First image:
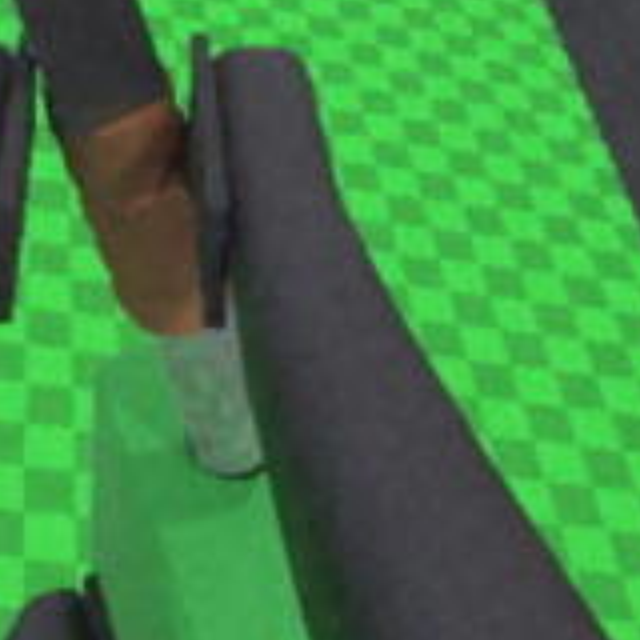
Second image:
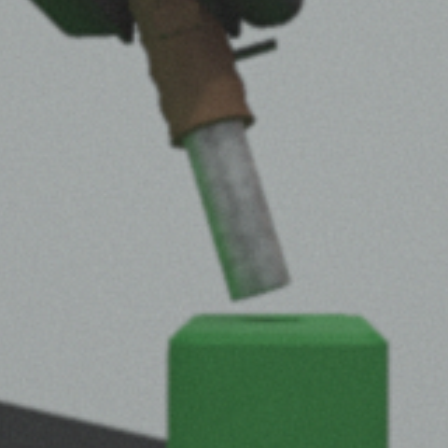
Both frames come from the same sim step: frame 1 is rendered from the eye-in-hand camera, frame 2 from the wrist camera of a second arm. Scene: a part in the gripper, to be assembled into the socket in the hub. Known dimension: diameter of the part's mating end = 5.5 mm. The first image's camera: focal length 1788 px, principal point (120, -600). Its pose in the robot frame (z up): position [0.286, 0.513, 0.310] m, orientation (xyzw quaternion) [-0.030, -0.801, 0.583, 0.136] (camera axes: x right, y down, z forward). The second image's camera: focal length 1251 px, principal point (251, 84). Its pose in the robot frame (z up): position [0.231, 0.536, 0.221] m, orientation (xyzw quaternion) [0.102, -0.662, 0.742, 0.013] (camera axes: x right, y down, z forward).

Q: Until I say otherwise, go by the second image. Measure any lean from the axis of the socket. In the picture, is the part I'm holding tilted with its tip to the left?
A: No
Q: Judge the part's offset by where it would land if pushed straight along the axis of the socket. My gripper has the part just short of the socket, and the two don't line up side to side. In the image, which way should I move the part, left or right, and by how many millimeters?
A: Right, 0.7 mm
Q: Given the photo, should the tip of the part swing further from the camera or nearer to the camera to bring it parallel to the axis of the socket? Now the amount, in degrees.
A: further, 6.1 degrees
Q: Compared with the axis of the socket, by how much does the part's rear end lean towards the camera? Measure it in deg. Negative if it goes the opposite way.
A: -6.1
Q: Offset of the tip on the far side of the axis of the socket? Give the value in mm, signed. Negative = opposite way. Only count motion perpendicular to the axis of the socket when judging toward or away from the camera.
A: -2.2
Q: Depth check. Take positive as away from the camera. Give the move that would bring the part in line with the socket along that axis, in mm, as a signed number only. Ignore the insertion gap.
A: +2.2
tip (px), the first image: (236, 438)
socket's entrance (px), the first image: (233, 436)
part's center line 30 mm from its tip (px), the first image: (99, 72)
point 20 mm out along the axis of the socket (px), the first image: (245, 195)
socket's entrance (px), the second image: (269, 319)
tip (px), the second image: (261, 292)
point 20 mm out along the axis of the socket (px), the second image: (269, 91)
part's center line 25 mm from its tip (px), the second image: (180, 24)
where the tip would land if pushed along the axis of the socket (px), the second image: (261, 321)
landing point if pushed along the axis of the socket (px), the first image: (235, 466)
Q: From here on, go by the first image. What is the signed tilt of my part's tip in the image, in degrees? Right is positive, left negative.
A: 18.1°
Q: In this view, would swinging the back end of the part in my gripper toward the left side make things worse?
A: Yes
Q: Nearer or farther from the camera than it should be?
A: nearer
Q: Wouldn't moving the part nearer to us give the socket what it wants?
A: No
